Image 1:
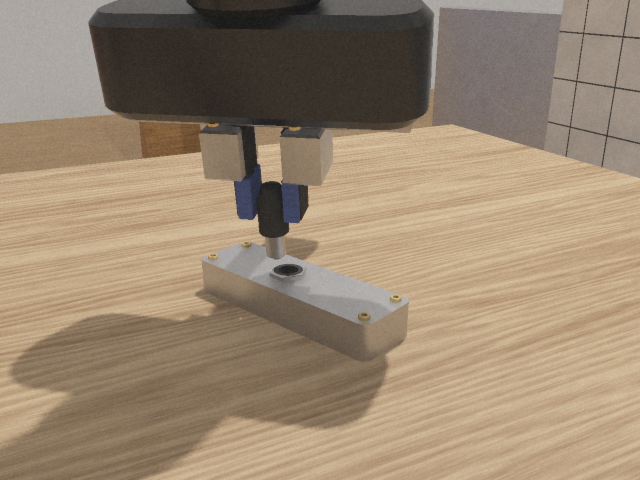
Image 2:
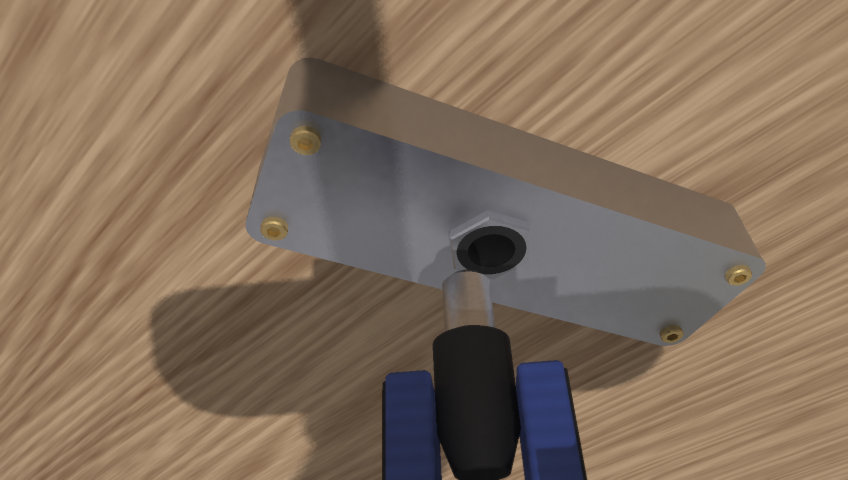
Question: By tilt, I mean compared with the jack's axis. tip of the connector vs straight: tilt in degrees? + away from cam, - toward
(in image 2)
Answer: -9°

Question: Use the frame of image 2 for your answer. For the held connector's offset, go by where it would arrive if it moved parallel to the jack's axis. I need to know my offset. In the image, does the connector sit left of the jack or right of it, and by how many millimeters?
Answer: Left of it, 6 mm

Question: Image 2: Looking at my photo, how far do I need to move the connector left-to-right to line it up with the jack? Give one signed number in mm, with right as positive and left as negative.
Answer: +6 mm

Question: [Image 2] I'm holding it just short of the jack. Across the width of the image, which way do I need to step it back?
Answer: To the right.
